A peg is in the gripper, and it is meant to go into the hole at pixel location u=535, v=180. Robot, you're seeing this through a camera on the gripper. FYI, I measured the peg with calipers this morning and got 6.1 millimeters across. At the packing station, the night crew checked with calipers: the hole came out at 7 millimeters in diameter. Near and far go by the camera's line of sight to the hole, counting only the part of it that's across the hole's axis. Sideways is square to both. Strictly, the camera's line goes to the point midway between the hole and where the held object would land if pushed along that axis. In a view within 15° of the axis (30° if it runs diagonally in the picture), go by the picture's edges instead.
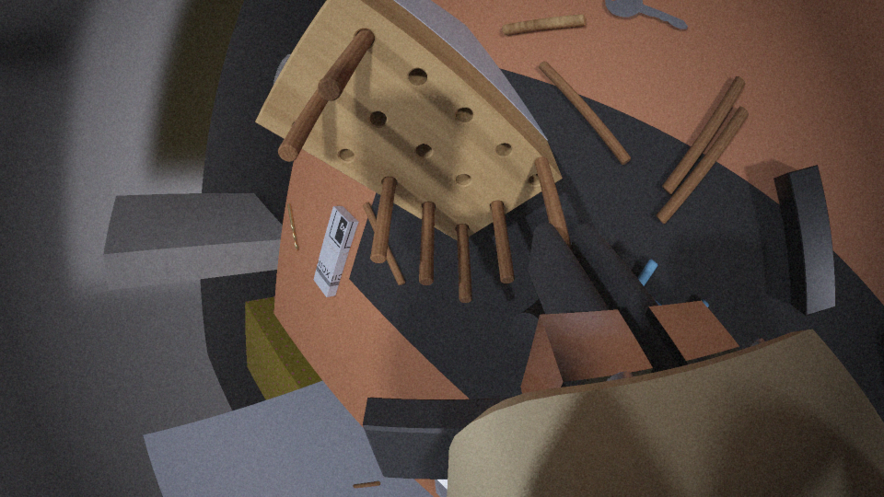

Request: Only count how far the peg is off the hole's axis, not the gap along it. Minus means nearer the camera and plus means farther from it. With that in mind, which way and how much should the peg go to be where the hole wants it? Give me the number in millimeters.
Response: +10.8 mm

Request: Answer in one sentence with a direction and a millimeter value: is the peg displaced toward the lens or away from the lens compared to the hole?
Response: It is displaced 10.8 mm toward the lens.

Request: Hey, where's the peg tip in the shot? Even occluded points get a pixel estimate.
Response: [541, 161]

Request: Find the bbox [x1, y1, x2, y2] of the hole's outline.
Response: [528, 174, 542, 185]

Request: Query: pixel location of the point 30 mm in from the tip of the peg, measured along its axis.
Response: [554, 209]

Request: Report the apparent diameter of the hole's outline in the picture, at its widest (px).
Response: 15 px

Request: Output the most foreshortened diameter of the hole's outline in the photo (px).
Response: 11 px

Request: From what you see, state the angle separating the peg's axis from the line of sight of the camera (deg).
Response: 39°

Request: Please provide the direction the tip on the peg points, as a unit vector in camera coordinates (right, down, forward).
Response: [0.05, -0.79, 0.61]

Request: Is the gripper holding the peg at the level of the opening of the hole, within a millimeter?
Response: Yes

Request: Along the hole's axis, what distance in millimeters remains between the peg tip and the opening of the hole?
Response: 0.7 mm

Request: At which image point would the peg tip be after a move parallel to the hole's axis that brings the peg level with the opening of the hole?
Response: [540, 160]

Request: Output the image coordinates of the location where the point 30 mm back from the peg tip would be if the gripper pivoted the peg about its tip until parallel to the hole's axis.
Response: [557, 210]
